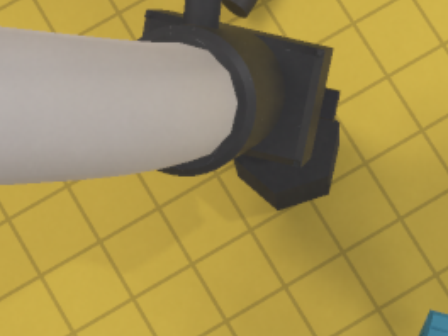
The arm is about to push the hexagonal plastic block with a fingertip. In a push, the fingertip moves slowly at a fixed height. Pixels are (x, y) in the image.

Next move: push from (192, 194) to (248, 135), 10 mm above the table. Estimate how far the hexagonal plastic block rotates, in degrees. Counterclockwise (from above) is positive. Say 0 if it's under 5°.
-22
